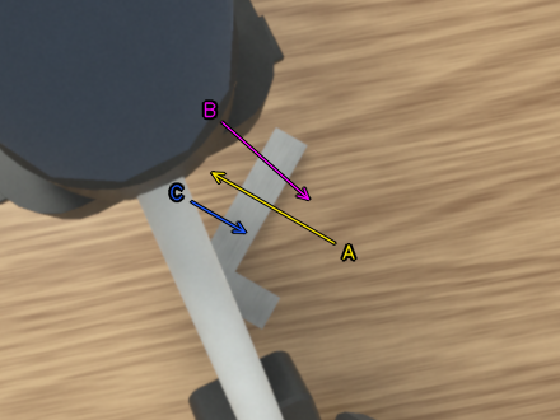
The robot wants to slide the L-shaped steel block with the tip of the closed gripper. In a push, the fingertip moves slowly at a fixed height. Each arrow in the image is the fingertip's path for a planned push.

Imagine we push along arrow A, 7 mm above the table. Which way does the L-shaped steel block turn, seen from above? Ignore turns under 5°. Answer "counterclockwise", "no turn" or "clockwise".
counterclockwise
